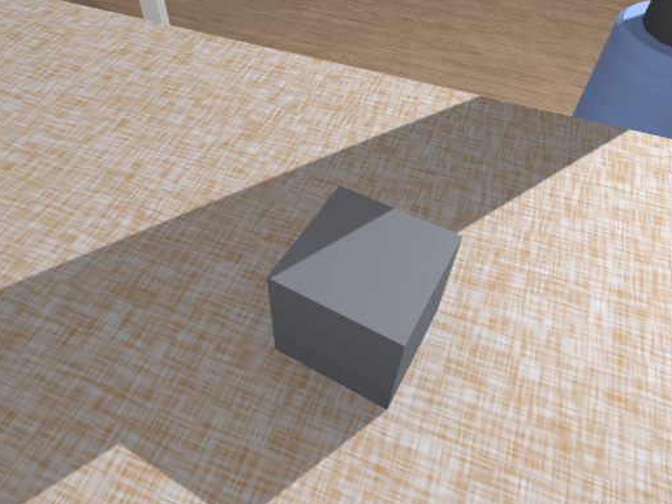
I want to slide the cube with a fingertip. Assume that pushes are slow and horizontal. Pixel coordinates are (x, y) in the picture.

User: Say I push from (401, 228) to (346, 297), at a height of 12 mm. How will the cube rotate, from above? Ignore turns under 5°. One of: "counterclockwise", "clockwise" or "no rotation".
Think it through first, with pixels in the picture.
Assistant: In the picture, it goes mostly down.
The center of mass is at (363, 296). Projected to the push's height, it's at (360, 313).
The push's line passes left of the center of mass.
Pushing down, left of the center of mass, turns it counterclockwise.
Answer: counterclockwise
